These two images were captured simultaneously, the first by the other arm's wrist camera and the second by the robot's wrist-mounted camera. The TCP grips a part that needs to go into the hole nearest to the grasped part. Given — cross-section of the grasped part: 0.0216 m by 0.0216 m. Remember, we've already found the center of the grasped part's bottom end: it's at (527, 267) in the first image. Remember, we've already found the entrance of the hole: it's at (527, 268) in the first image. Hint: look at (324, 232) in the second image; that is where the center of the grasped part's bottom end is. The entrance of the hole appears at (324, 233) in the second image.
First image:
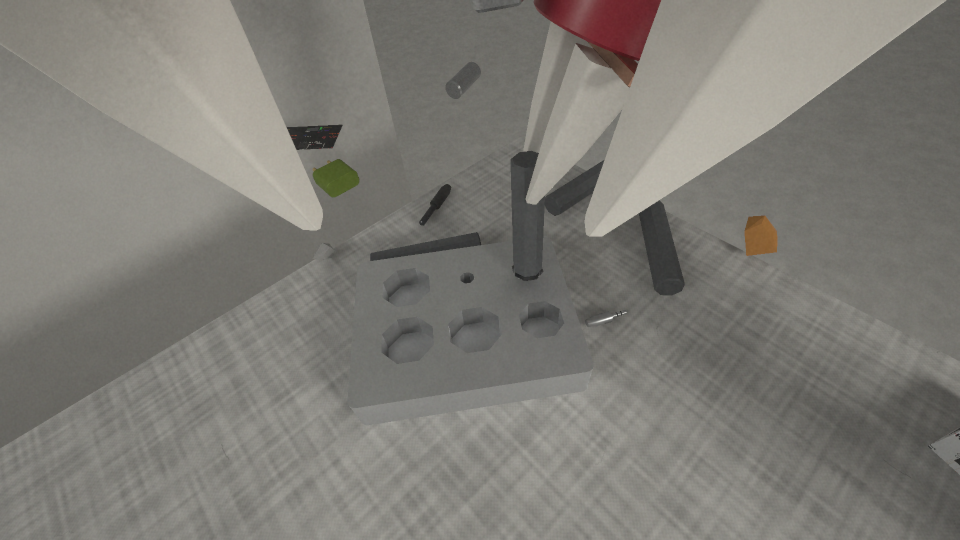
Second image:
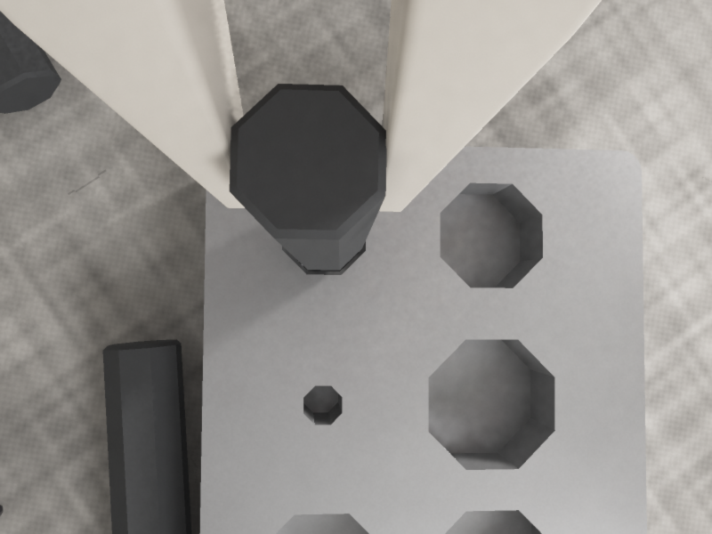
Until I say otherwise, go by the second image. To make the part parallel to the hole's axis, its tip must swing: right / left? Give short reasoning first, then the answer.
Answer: Tip at (324, 232)
50 mm back along its center line: (319, 208)
If it were straight, that would be at (333, 208)
The difference has a component of 14.0 px left
At about 4.72 px/mm, that's 14.0 / 4.72 = 3.0 mm
Its top leans asin(3.0 / 50) = 3° that way, so its tip points right
So: Left
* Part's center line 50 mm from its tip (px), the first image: (527, 219)
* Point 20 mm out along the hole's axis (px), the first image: (527, 252)
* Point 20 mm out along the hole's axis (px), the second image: (327, 225)
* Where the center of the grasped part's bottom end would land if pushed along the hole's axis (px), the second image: (324, 233)
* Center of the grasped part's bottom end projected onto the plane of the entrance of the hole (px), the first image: (527, 268)
